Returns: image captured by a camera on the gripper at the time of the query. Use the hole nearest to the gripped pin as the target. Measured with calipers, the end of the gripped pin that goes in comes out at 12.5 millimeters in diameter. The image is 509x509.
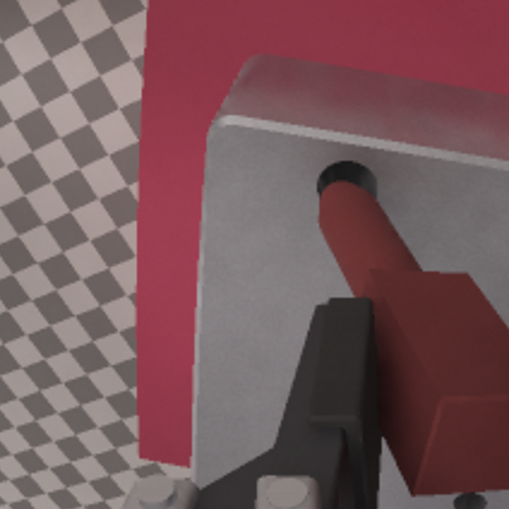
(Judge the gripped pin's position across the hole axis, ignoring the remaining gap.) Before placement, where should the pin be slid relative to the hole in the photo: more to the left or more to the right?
It should be slid more to the right.
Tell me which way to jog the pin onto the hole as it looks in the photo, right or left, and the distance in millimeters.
Right, 1.0 millimeters
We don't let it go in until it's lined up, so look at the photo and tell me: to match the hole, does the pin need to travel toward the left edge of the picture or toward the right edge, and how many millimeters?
Toward the right edge, 1.0 mm
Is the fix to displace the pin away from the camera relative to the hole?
No
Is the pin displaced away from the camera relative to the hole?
Yes
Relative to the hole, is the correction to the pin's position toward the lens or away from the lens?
Toward the lens
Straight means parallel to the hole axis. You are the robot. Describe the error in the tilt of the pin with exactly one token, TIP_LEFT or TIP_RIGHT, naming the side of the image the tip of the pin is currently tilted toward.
TIP_LEFT
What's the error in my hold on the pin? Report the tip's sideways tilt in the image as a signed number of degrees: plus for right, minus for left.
-19°
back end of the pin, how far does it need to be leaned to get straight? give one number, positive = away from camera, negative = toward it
+6°
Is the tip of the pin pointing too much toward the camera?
No
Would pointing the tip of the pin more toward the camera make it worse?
No
